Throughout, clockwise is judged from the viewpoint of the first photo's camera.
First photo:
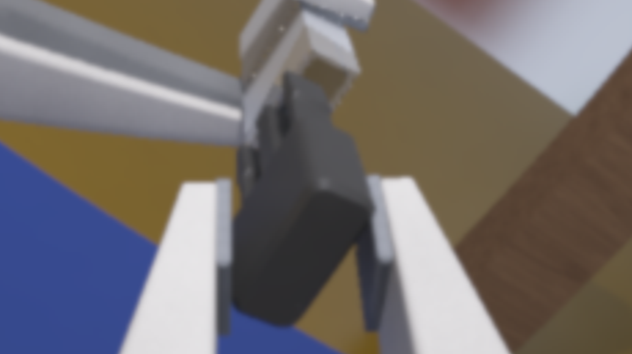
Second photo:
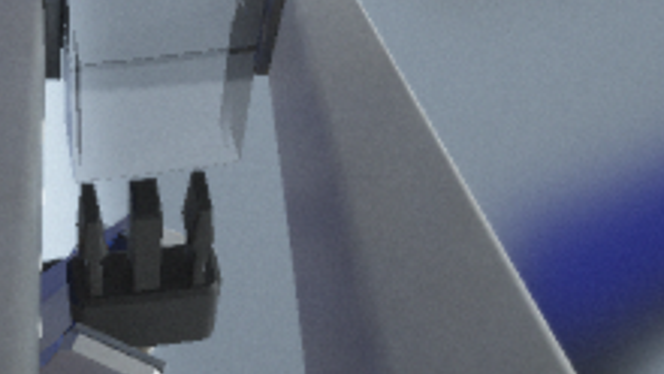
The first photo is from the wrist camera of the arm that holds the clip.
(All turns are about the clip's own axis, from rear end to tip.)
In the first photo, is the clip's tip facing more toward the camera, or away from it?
Away
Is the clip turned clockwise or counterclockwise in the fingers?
Clockwise
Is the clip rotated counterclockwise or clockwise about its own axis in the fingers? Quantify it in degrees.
Clockwise, 29°
